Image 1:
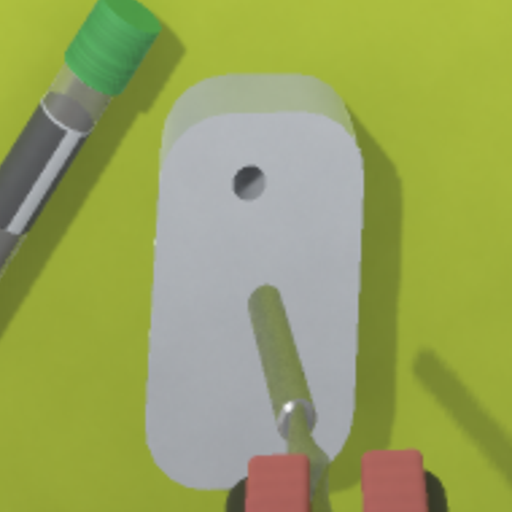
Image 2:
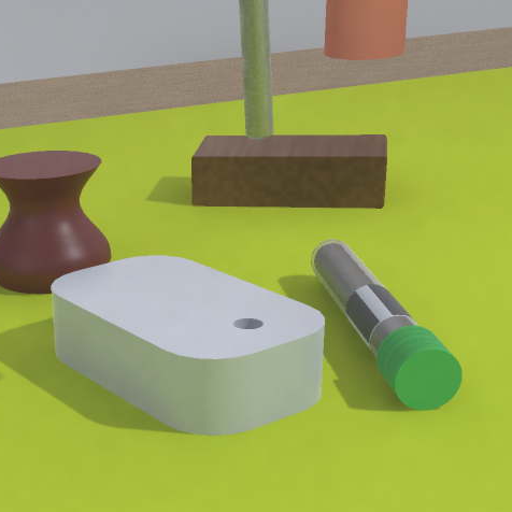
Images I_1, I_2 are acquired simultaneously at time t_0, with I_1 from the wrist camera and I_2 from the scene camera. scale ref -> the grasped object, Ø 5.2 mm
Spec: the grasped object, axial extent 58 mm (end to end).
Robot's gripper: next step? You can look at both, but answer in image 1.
Tilt the grasped object's tail end 6° to the left, pivoting on its leading end. Move the grasped object 2.6 mm further from the camera. Then guide it straight in.
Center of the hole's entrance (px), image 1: [249, 183]
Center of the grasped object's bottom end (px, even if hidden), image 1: [264, 301]
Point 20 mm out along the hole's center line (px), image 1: [255, 246]
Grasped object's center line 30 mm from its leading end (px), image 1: [303, 444]
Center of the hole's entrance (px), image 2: [248, 323]
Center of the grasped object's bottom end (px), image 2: [259, 135]
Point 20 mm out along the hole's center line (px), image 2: [249, 229]
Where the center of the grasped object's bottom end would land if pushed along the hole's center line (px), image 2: [256, 327]
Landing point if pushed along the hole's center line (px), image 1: [250, 168]

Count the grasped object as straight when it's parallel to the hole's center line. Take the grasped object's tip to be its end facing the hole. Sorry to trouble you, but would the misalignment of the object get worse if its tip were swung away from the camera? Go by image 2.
Yes

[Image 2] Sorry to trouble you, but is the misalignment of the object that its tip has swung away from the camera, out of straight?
Yes
